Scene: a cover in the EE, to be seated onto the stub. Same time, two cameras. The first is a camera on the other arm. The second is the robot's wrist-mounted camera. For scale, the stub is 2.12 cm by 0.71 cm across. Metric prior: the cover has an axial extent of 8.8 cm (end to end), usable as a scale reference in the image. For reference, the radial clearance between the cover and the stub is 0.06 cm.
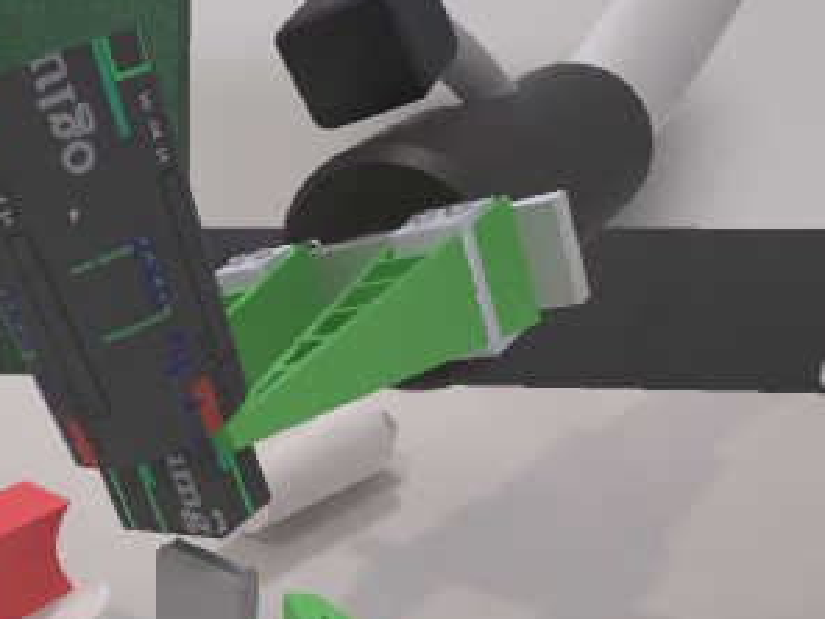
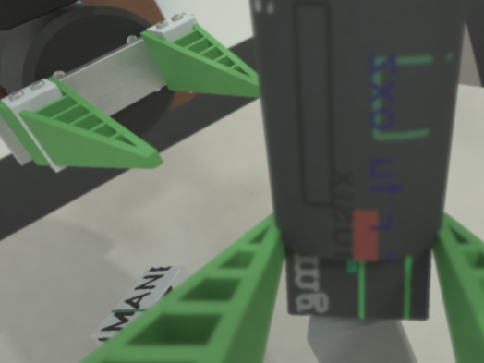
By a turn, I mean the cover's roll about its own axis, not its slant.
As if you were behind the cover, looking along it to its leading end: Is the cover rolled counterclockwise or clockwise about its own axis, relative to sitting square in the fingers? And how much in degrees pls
3.8° clockwise

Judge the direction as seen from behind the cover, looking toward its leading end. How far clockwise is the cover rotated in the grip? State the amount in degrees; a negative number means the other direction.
3.8

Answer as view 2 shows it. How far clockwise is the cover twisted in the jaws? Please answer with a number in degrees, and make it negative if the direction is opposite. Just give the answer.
3.8
